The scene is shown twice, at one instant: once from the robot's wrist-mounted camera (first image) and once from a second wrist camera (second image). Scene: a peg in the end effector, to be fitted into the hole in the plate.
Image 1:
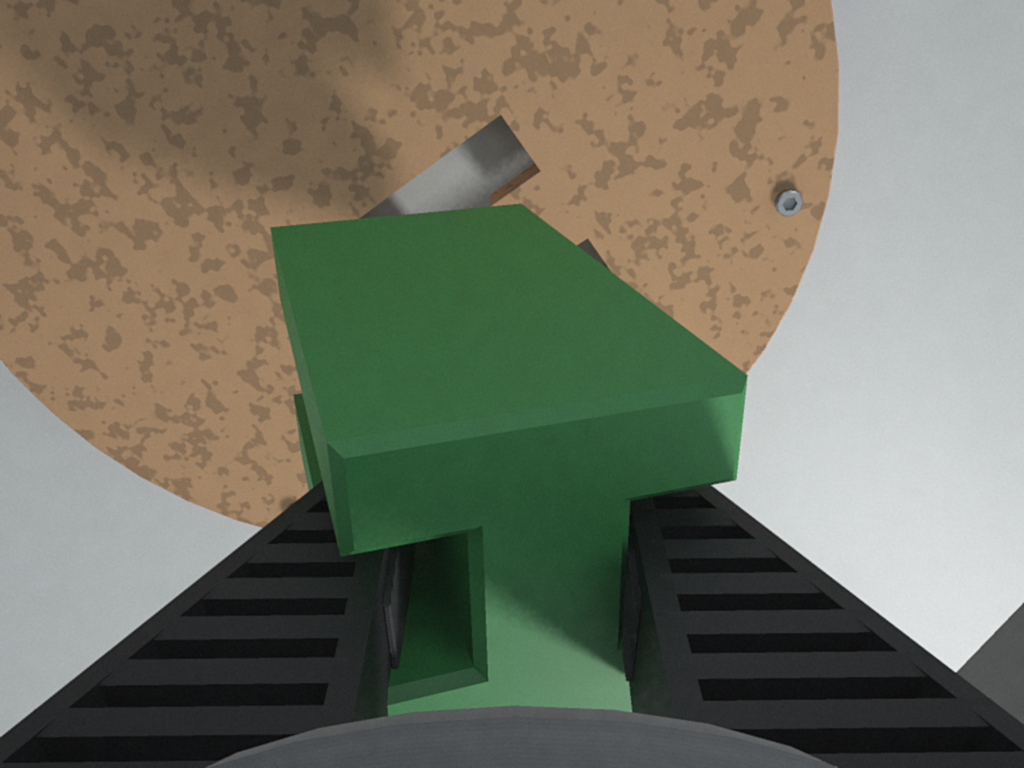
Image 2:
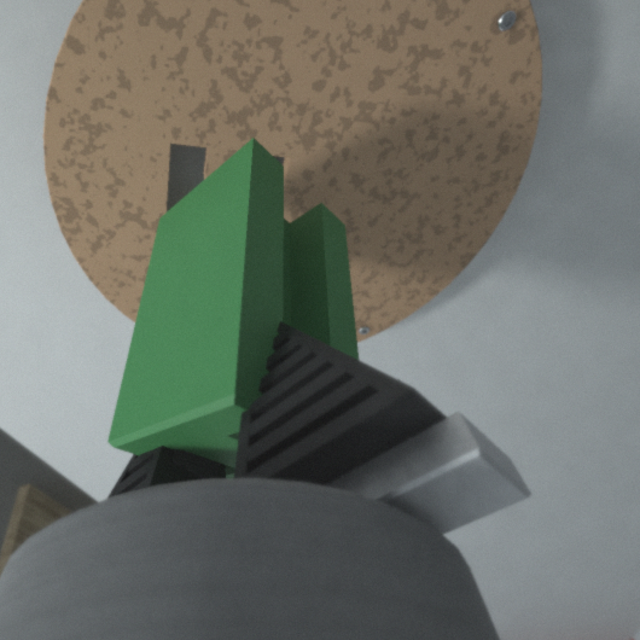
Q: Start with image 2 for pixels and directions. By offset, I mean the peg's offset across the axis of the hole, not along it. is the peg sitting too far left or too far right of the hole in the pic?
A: too far right
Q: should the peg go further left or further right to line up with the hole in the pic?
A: further left
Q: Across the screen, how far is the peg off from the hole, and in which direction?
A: 8.4 mm to the right
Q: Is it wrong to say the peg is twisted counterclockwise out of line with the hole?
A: Yes
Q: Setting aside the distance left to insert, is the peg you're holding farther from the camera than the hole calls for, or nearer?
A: Nearer
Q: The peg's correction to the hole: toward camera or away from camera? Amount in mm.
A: Away from camera, 7.5 mm.
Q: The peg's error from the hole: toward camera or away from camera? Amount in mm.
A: Toward camera, 7.5 mm.
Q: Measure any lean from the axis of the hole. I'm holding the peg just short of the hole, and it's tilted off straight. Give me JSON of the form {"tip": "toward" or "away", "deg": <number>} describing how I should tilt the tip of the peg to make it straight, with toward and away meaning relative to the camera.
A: {"tip": "away", "deg": 12.7}
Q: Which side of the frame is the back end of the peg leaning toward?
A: Left
